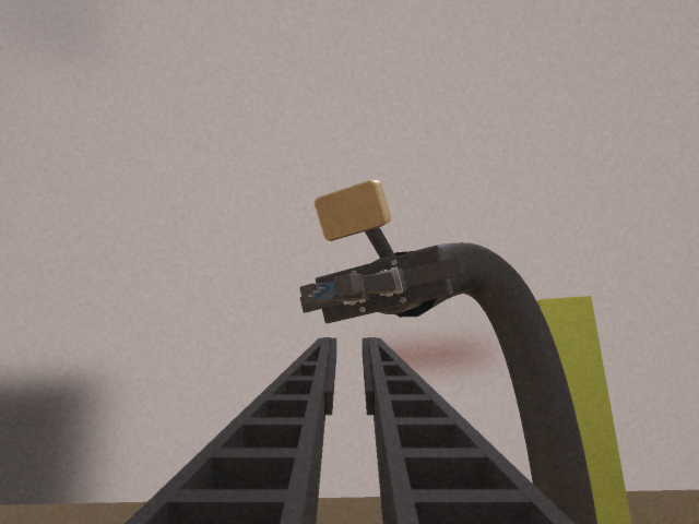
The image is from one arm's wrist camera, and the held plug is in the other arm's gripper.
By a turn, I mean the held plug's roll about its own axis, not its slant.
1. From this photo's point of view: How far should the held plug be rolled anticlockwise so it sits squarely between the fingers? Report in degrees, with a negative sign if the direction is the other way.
-20
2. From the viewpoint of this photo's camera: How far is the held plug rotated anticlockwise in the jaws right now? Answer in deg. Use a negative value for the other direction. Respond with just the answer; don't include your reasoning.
20
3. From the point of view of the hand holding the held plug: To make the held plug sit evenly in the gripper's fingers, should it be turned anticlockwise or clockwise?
anticlockwise
